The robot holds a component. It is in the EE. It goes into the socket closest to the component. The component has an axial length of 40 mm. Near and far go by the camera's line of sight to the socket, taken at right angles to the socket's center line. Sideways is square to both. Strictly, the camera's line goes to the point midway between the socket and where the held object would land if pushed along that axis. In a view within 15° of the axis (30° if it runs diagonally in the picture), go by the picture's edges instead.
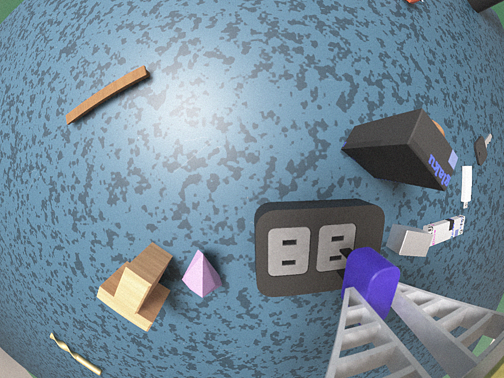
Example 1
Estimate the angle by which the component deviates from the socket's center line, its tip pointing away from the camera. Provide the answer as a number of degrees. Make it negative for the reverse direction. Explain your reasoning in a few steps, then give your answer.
Tip at [342, 259]
30 mm back along its center line: [369, 288]
If it were straight, that would be at [369, 288]
The difference has a component of 0.0 px further from the camera
At about 1.42 px/mm, that's 0.0 / 1.42 = 0.0 mm
Its tail end leans asin(0.0 / 30) = 0° that way
Answer: 0
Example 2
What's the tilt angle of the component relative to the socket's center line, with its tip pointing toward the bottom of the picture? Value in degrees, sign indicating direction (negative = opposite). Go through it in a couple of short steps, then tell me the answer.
Tip at [342, 259]
30 mm back along its center line: [369, 288]
If it were straight, that would be at [369, 288]
The difference has a component of 0.0 px toward the top of the picture
At about 2.31 px/mm, that's 0.0 / 2.31 = 0.0 mm
Its tail end leans asin(0.0 / 30) = 0° that way
Answer: 0
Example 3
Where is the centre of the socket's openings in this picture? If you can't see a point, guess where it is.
[336, 248]
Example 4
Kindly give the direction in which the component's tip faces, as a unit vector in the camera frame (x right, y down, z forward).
[-0.03, -0.14, 0.99]
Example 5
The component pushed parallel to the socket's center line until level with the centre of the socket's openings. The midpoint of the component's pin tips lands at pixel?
[335, 252]
